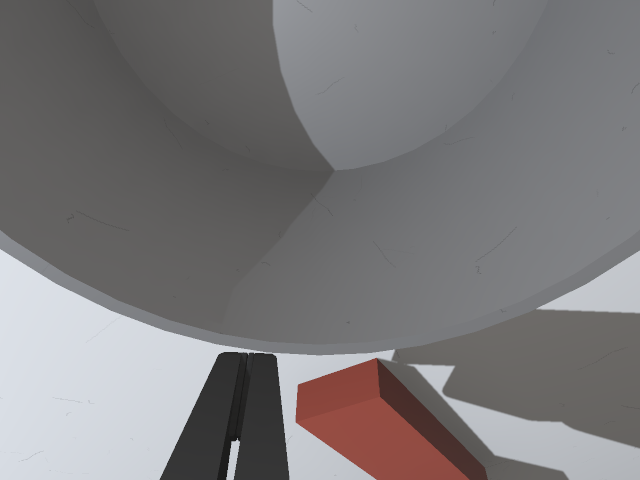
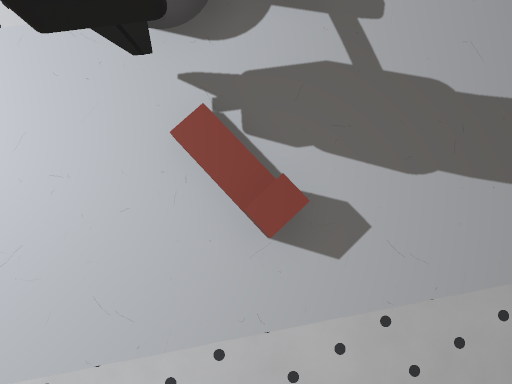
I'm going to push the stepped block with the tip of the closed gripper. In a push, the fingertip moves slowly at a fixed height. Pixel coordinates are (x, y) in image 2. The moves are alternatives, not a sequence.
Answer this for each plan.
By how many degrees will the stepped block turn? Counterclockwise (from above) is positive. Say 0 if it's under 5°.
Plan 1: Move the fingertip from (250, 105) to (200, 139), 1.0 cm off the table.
22
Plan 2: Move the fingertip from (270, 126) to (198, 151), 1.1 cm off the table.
30
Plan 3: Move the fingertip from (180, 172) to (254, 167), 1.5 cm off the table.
-39
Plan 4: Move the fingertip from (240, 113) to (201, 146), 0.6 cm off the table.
25
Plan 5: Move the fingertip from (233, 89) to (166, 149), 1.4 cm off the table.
34
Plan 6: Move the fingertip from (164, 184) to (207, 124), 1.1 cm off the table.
-25
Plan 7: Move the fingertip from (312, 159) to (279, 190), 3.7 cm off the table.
-16
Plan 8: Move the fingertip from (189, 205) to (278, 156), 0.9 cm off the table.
-57
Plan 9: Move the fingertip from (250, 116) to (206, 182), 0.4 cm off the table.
46
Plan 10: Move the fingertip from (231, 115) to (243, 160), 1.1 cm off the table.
18
